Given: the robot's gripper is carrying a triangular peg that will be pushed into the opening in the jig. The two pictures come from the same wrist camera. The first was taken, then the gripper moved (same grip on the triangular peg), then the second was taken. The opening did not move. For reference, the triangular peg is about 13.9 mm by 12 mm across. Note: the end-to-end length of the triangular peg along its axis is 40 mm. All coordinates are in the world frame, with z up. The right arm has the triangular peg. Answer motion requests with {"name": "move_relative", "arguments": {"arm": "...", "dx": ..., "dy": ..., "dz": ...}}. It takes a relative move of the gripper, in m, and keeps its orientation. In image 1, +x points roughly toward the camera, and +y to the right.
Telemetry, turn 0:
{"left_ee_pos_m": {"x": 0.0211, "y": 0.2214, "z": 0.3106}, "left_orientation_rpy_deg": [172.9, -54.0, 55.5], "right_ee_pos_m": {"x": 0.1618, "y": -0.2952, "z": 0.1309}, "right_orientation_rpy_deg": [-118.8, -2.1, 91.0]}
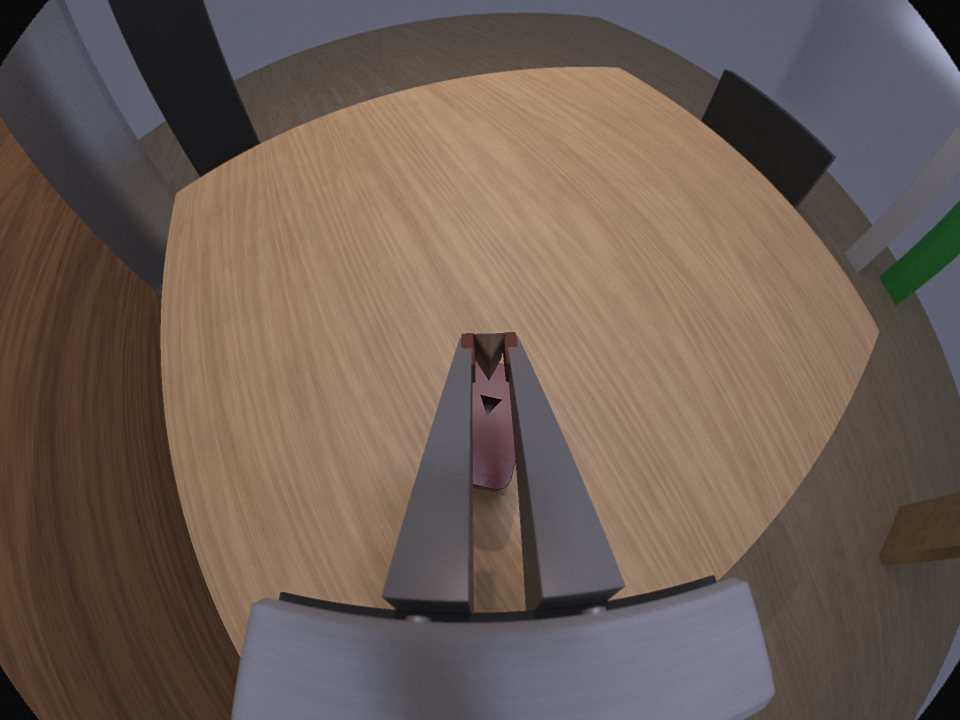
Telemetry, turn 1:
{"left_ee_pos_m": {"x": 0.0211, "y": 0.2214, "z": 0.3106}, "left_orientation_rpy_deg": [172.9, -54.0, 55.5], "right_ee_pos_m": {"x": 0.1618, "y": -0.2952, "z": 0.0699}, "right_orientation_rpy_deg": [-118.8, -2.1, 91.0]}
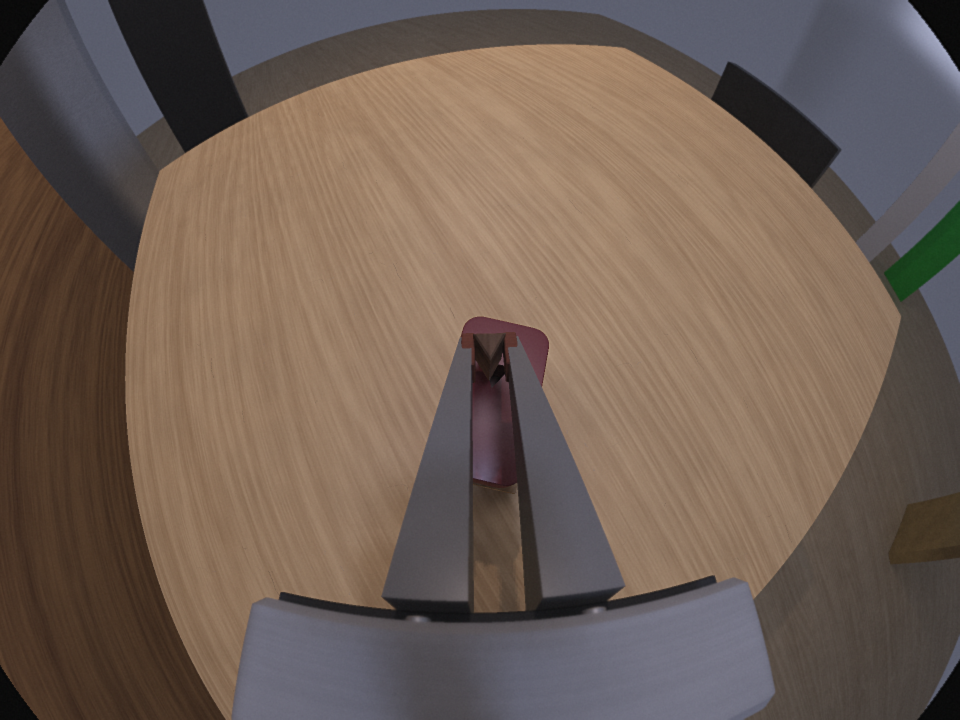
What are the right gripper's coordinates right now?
{"x": 0.1618, "y": -0.2952, "z": 0.0699}
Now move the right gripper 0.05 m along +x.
{"name": "move_relative", "arguments": {"arm": "right", "dx": 0.0500, "dy": 0.0000, "dz": 0.0000}}
